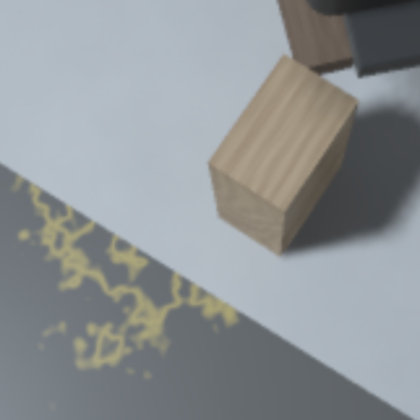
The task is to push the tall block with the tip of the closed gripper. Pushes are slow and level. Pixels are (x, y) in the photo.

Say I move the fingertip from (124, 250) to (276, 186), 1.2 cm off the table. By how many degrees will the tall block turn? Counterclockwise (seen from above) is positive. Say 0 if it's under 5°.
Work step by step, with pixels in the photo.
In the photo, it goes mostly right.
The center of mass is at (281, 164). Projected to the push's height, it's at (280, 185).
The push's line passes through the center of mass.
Pushing right, through the center of mass, slides it with almost no turn.
Answer: 0
